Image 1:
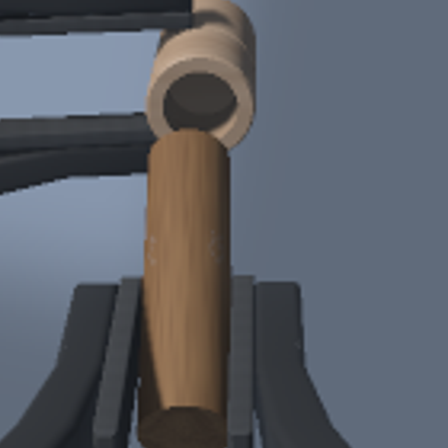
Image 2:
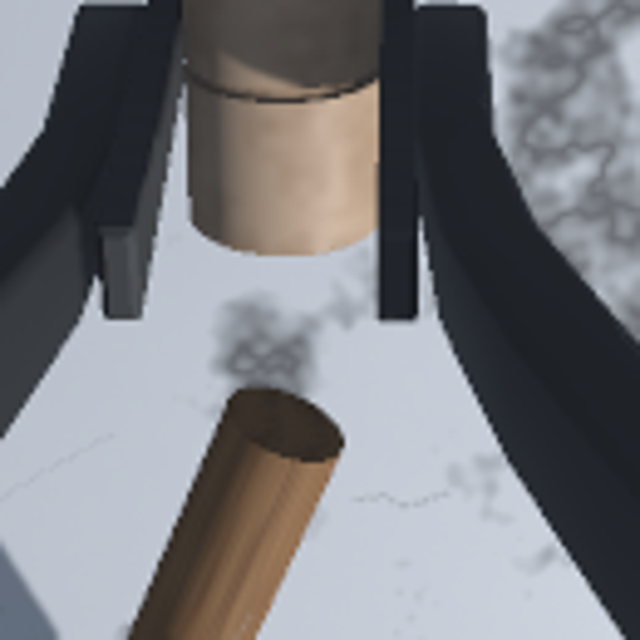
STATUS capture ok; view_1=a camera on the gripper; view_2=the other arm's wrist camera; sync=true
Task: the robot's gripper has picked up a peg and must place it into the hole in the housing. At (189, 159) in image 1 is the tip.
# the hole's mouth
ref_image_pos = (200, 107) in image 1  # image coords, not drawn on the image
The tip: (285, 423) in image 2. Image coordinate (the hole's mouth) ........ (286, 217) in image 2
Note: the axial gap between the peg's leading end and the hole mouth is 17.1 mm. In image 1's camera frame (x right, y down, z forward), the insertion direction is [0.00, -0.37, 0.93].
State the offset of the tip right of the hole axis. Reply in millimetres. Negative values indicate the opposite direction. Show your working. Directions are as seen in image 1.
Tip at (189, 159), hole at (200, 107)
Gap along the axis ≈ 17.1 mm
Pushed straight in, it lands at (195, 110)
Its miss has a component of 4.7 px left
Scale that way ≈ 7.73 px/mm
Offset = 4.7 / 7.73 = 0.6 mm
Final answer: -0.6
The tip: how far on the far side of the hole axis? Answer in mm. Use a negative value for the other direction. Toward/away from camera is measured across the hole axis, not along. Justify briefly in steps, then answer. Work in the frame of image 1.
Image 1: tip at (189, 159), hole at (200, 107)
Image 2: tip at (285, 423), hole at (286, 217)
Let g be the gap along the axis, d the offset away from image 1's camera, and s the offset to the right in image 1
s ≈ -0.6 mm
In image 1 it looks 6.2 mm out along the axis: 0.34 g + 0.94 d = 6.2
In image 2 it looks 15.9 mm out along the axis: 0.91 g + 0.02 d - 0.41 s = 15.9
Solving: g = 17.2 mm, d = 0.4 mm
Final answer: 0.4
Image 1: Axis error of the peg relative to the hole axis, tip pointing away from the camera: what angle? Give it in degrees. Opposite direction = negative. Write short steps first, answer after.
If it were straight, the peg would be seen about 22° from end-on
It's seen about 43° from end-on
Its rear end leans 43 - 22 = 21° farther from the camera, so its tip points closer to the camera
Final answer: -21
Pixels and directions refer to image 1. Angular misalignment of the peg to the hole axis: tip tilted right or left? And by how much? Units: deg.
4° left
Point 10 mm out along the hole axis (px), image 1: (197, 135)
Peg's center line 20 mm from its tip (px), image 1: (187, 286)
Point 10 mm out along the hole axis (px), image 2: (288, 338)
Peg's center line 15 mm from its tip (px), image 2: (220, 570)
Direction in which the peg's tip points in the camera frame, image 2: [0.37, -0.90, -0.23]
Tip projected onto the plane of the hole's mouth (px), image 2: (281, 221)
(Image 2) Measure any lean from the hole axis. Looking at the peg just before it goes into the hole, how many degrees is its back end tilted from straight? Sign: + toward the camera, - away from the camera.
-3°
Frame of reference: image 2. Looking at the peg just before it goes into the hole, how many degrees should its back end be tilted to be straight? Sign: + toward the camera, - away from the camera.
+3°
